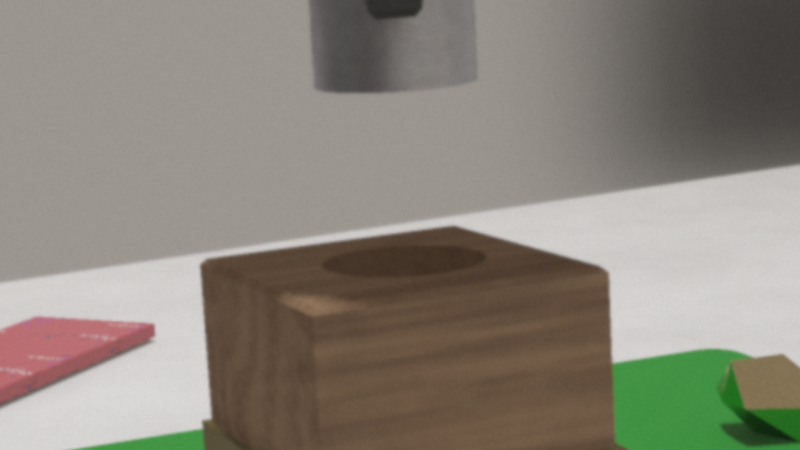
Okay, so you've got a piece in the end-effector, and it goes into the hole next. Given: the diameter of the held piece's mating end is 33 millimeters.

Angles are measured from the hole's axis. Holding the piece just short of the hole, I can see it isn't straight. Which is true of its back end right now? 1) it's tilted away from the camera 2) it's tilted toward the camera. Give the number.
2
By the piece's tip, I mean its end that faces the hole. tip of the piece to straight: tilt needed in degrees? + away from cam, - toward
-1.6°
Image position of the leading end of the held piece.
(395, 82)
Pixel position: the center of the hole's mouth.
(403, 260)
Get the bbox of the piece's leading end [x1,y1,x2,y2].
[314, 72, 477, 93]
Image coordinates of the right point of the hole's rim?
(486, 256)
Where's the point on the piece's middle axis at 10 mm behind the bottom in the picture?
(392, 33)
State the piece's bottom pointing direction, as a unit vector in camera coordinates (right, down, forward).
[0.07, 0.98, 0.19]
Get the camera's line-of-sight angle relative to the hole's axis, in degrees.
79.1
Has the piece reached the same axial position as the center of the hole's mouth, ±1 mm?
no
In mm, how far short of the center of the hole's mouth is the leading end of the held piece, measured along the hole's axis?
36.6 mm
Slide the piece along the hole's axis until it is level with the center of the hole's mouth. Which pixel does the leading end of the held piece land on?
(405, 260)
